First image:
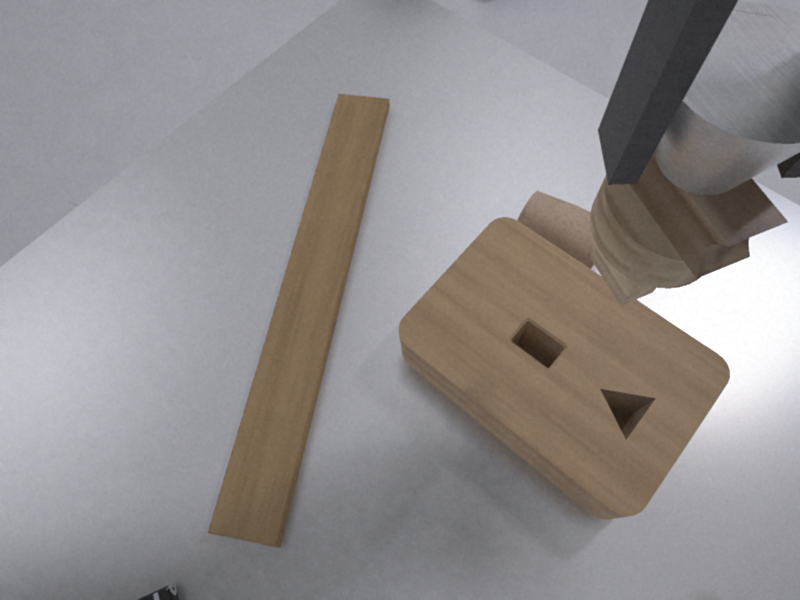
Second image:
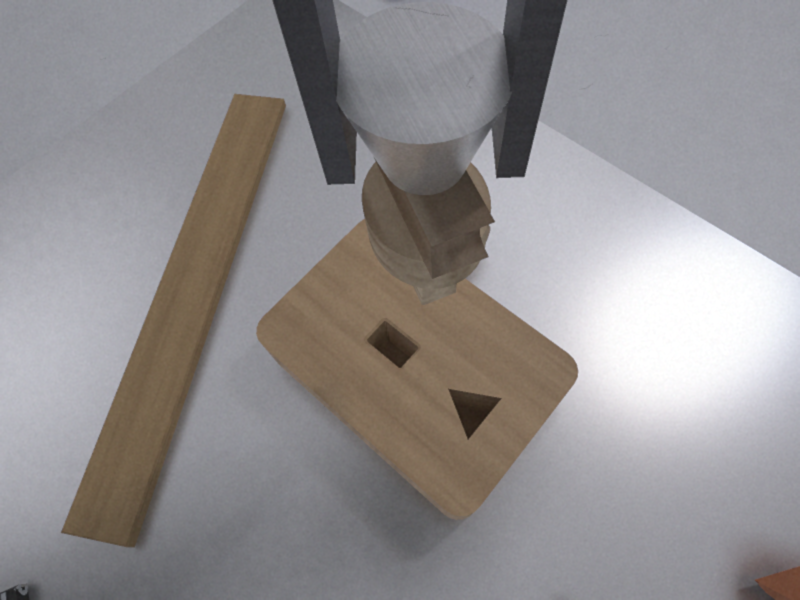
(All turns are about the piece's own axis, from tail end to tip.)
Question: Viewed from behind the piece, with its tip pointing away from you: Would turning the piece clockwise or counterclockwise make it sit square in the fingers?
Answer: Clockwise
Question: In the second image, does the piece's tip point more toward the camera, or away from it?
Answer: Away
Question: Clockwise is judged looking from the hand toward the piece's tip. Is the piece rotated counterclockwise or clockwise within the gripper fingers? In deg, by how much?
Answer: Counterclockwise, 22°
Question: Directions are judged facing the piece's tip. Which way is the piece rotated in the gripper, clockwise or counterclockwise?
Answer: Clockwise
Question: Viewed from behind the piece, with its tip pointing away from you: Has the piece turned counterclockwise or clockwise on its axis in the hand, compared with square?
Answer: Counterclockwise
